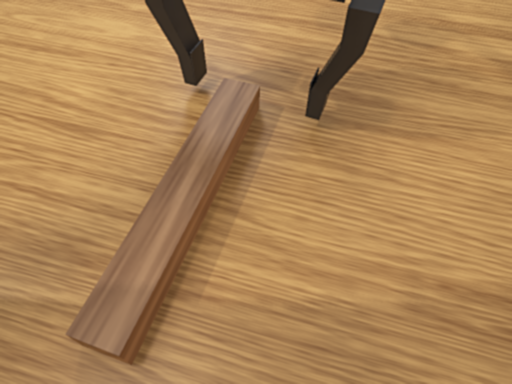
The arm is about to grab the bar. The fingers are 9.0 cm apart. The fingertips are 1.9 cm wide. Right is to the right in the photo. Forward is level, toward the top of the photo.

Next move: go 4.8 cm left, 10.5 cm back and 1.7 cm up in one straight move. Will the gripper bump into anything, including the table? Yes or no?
No
